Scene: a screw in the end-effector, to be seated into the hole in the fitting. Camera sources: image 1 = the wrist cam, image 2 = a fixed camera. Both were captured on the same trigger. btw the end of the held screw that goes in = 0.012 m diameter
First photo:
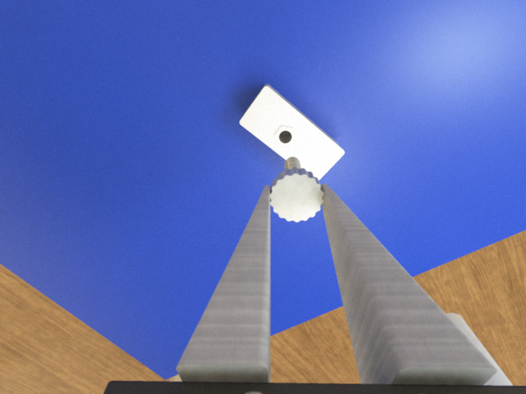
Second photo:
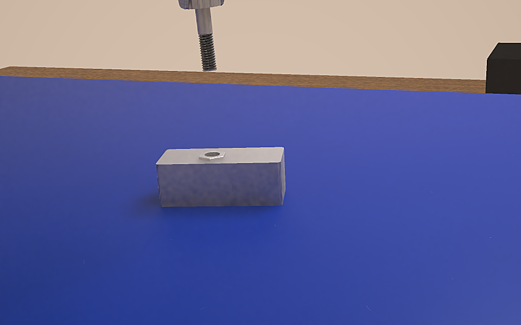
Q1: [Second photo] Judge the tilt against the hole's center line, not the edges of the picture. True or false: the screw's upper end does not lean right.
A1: true

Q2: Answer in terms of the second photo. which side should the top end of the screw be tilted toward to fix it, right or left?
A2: right

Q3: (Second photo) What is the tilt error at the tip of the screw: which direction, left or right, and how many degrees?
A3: Right, 3°

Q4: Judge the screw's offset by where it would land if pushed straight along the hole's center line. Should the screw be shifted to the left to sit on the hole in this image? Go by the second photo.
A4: Yes

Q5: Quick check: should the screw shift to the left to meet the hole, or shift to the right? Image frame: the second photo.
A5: It should shift to the left.
